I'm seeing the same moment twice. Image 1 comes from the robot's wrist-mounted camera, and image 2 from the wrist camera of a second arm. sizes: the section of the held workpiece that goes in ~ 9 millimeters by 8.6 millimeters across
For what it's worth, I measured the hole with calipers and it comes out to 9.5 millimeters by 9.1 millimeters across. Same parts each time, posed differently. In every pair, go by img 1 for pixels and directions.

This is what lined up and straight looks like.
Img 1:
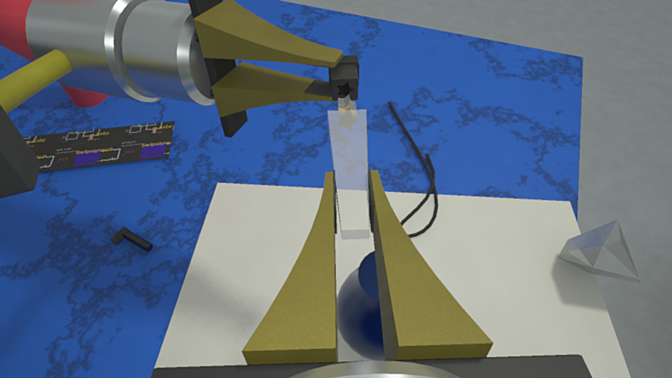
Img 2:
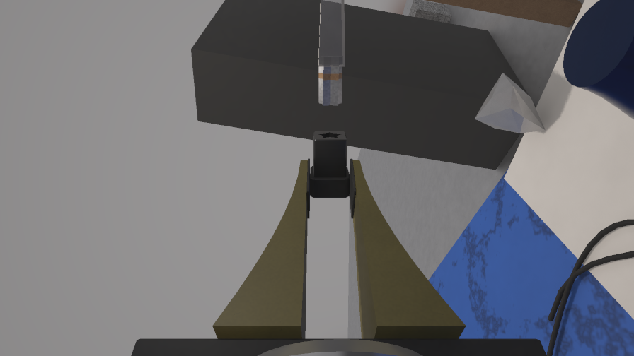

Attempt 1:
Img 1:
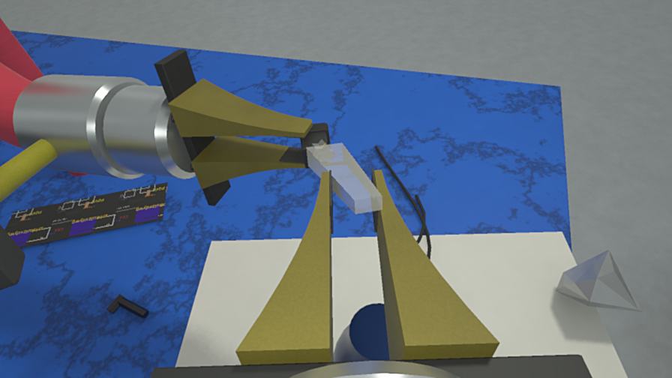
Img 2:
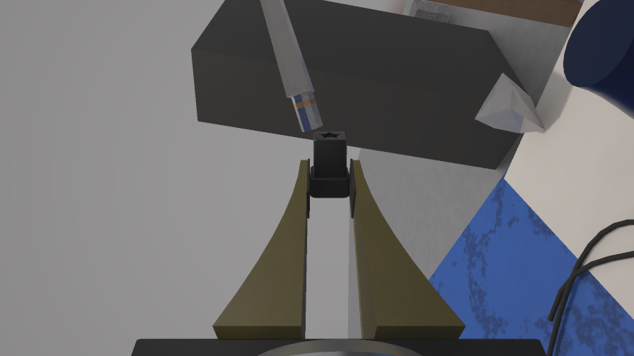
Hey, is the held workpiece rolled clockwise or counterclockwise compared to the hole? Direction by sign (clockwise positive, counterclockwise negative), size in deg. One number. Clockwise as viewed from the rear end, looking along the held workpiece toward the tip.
4
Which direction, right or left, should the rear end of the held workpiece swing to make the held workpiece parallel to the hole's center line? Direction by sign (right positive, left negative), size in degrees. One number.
-10
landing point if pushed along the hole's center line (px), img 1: x=319, y=146
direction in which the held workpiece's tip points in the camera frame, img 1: [-0.22, -0.31, 0.92]

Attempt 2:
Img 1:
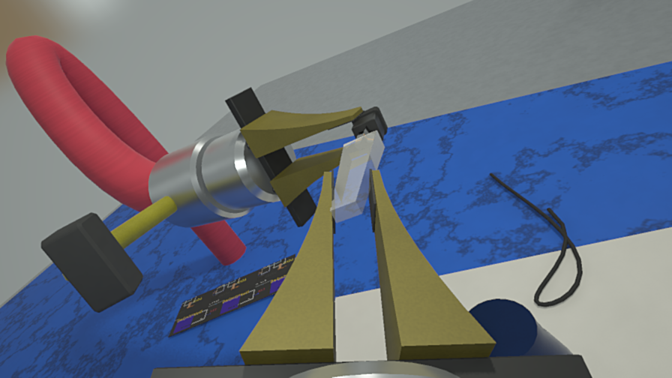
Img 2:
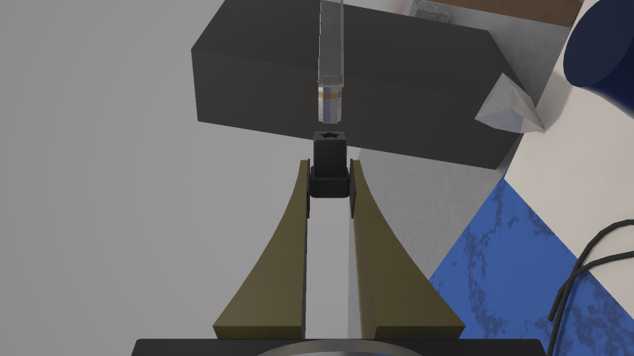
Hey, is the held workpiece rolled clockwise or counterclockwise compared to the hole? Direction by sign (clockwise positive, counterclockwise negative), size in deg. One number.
0
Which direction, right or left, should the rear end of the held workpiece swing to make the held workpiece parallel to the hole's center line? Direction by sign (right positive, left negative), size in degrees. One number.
0
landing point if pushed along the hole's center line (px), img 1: x=367, y=134
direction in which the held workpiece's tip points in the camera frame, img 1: [0.15, -0.40, 0.90]
